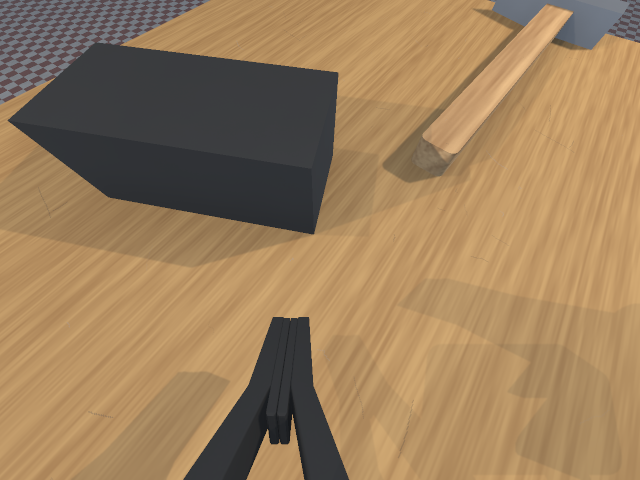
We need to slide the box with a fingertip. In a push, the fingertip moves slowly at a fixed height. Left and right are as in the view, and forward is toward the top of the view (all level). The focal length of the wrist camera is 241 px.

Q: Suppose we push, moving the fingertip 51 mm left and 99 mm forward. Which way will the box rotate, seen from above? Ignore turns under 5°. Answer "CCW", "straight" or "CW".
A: CCW

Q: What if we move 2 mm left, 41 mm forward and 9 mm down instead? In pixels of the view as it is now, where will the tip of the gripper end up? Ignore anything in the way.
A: (292, 240)

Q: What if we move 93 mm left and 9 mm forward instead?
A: (52, 304)
